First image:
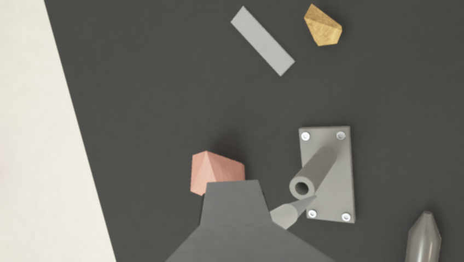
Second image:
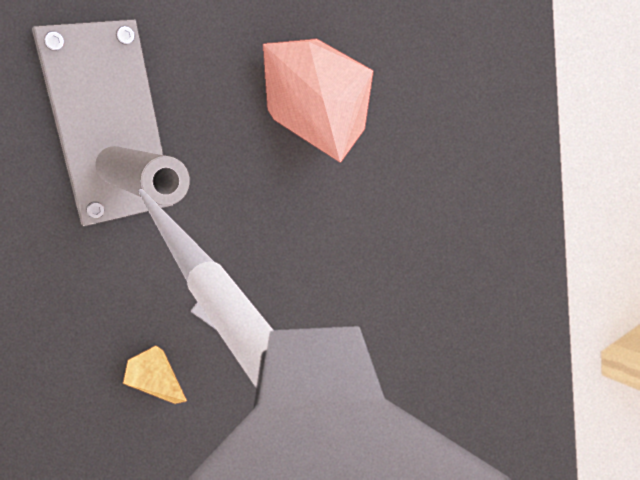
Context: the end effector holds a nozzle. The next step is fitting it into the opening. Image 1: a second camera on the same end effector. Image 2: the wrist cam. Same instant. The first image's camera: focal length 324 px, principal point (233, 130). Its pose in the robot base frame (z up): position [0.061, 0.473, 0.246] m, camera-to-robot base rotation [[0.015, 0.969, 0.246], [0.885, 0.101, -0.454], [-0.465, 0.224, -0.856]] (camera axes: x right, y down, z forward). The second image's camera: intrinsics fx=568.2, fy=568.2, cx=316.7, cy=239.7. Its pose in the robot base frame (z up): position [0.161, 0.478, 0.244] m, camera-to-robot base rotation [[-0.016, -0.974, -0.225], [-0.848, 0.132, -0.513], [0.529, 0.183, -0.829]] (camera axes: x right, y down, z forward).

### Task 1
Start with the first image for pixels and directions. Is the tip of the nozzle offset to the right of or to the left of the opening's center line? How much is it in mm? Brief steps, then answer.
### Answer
Tip at (315, 196), opening at (301, 188)
Gap along the axis ≈ 9.1 mm
Pushed straight in, it lands at (319, 189)
Its miss has a component of 17.9 px to the right
Scale that way ≈ 1.76 px/mm
Offset = 17.9 / 1.76 = 10.2 mm
Answer: right, 10.2 mm
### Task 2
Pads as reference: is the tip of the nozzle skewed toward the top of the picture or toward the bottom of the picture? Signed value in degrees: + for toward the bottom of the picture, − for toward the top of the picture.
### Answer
15
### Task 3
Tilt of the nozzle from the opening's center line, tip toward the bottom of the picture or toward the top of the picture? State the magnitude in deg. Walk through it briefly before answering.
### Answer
Tip at (315, 196)
50 mm back along its center line: (288, 213)
If it were straight, that would be at (285, 244)
The difference has a component of 28.6 px toward the top of the picture
At about 2.17 px/mm, that's 28.6 / 2.17 = 13.2 mm
Its back end leans asin(13.2 / 50) = 15° that way, so its tip points toward the bottom of the picture
Answer: down, 15 degrees
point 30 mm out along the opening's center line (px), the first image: (284, 210)
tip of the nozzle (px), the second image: (140, 191)
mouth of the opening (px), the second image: (166, 181)
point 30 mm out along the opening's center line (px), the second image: (201, 192)
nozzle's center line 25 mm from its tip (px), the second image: (168, 228)
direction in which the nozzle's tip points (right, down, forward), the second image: [-0.51, -0.43, 0.74]
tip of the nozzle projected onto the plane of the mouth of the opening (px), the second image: (132, 188)
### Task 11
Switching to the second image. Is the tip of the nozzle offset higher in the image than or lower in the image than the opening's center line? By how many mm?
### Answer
lower, 5.3 mm
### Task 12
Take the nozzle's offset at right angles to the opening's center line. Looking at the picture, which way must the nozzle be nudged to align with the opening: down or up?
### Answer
Up
